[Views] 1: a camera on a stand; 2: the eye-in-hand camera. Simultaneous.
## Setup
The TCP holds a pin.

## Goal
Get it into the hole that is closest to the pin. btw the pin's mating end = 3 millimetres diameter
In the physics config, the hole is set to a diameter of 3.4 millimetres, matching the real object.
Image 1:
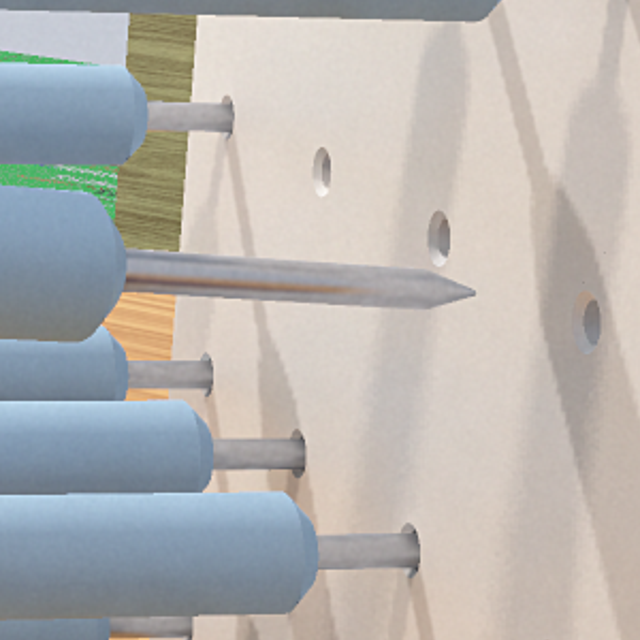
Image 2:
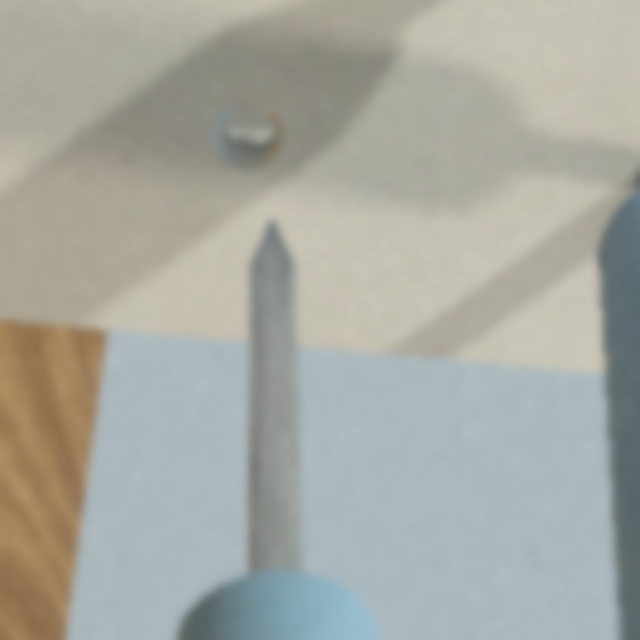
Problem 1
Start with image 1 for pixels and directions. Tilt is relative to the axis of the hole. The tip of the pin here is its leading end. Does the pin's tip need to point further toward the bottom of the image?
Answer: No

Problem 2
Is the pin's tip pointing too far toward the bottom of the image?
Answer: Yes

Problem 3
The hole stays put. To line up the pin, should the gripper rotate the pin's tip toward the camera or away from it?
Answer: Rotate the tip 13.7° toward the camera.

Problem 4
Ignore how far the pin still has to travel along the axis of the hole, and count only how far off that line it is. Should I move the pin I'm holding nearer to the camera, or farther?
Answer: I should move it farther.

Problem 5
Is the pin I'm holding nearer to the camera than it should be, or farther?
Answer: It's nearer than it should be.

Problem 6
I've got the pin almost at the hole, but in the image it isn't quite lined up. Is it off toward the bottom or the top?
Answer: top

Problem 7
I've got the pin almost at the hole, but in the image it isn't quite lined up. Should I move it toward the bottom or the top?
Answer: bottom
